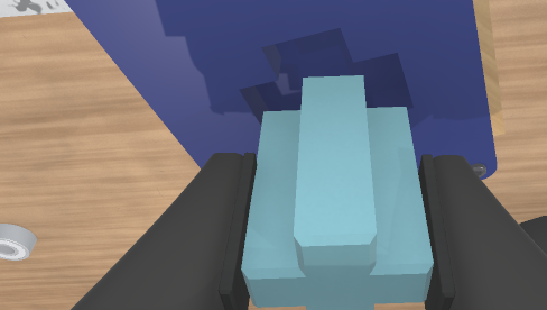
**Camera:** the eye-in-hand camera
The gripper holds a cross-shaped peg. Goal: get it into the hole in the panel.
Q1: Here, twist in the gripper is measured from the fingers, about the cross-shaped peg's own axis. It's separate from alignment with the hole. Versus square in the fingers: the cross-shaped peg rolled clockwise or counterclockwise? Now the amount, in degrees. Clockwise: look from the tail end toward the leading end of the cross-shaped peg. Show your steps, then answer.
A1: Across its leading end, its midline runs from [272, 127] to [399, 122]
Square in the fingers, that would run from [272, 125] to [399, 124]
So it's rolled about 2° counterclockwise
Answer: 2° counterclockwise
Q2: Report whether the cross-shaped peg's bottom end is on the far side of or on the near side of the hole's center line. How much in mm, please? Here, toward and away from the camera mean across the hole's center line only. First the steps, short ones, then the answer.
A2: Leading end at [335, 125], hole at [327, 98]
Gap along the axis ≈ 2.1 mm
Pushed straight in, it lands at [336, 118]
Its miss has a component of 19.5 px to the far side
Scale that way ≈ 2.94 px/mm
Offset = 19.5 / 2.94 = 6.6 mm
Answer: 6.6 mm to the far side
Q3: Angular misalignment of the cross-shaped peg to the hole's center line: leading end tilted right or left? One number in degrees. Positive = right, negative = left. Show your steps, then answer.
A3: Leading end at [335, 125]
30 mm back along its center line: [337, 237]
If it were straight, that would be at [333, 239]
The difference has a component of 3.7 px right
At about 5.15 px/mm, that's 3.7 / 5.15 = 0.7 mm
Its tail end leans asin(0.7 / 30) = 1° that way, so its leading end points left
Answer: -1
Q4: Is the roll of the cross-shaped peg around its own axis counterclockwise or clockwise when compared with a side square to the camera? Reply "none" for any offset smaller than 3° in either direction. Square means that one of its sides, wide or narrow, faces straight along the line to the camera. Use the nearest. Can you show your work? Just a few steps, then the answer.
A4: Across its leading end, its midline runs from [272, 127] to [399, 122]
Square to the camera, that would run from [272, 126] to [399, 124]
So it's rolled about 1° counterclockwise
Answer: none
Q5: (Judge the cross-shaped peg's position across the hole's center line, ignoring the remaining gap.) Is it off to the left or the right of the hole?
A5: right
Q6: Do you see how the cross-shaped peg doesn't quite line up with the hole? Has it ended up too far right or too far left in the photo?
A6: It's ended up too far right.
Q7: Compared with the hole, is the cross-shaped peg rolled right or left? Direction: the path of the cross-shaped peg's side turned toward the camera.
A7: right
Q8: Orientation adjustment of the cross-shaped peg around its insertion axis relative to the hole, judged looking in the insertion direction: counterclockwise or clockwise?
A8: counterclockwise
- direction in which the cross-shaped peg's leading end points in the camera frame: [-0.02, -0.66, 0.76]
